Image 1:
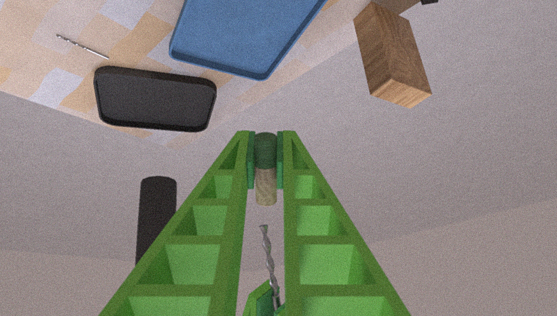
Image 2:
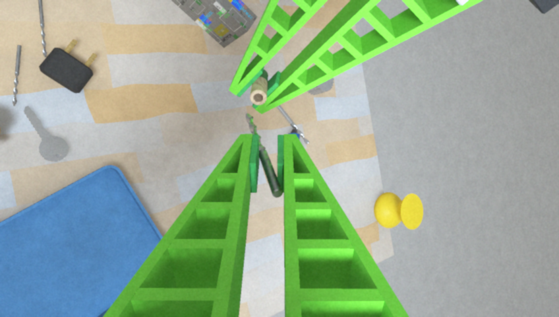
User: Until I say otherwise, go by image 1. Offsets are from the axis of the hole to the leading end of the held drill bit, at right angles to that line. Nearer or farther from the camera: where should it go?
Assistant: nearer
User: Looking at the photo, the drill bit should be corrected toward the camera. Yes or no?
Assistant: Yes
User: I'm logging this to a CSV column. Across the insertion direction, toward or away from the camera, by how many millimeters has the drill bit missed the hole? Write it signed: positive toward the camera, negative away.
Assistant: -3.5
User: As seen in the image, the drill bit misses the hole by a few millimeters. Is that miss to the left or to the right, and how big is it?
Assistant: To the left, 1.2 mm
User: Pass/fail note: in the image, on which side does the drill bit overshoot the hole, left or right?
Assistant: Left
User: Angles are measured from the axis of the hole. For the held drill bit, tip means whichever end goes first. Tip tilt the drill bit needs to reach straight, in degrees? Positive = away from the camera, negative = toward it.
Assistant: -11°
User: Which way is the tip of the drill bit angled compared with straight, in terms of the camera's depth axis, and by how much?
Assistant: Away from the camera, 11°
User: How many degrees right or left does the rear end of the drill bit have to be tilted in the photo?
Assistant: 8° left.
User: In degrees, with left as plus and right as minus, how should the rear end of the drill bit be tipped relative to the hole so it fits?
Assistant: +8°
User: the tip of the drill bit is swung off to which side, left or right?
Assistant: left
